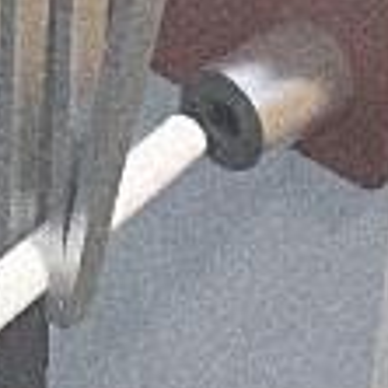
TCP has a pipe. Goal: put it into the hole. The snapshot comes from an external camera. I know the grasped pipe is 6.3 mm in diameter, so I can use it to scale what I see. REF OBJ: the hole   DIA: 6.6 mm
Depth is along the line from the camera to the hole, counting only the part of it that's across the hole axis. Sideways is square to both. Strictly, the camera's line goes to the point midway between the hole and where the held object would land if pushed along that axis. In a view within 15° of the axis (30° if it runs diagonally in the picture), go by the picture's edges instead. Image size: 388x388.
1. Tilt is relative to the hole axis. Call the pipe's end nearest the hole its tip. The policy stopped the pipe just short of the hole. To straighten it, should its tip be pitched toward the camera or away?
Its tip should be pitched toward the camera.
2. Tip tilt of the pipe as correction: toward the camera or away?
As correction, the tip should be tilted 6° toward the camera.
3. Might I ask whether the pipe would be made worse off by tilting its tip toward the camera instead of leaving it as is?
No
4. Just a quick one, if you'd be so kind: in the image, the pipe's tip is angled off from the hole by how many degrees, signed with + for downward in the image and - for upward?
-7°
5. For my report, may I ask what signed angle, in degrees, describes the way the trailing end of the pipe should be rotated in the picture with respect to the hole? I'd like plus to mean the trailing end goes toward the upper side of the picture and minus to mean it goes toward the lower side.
+7°
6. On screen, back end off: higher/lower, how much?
Lower, 7°
